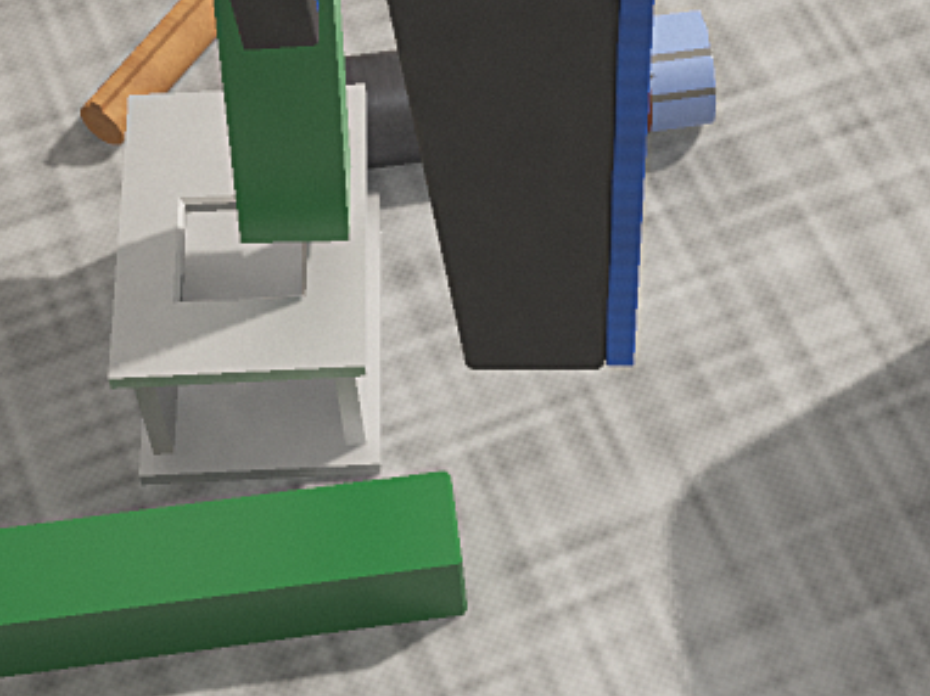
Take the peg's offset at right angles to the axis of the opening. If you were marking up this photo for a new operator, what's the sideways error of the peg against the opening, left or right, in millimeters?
Right, 8.7 mm
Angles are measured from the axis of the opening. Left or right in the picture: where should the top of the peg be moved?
Left
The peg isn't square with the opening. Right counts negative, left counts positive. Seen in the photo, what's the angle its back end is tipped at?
-4°
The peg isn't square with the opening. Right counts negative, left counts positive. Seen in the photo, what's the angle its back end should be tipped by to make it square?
4°
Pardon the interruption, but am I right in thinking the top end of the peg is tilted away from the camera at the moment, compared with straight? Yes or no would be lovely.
Yes
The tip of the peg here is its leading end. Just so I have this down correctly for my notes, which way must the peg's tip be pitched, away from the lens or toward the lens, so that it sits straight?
Away
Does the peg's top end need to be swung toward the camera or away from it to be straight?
The top end needs to be swung toward the camera.
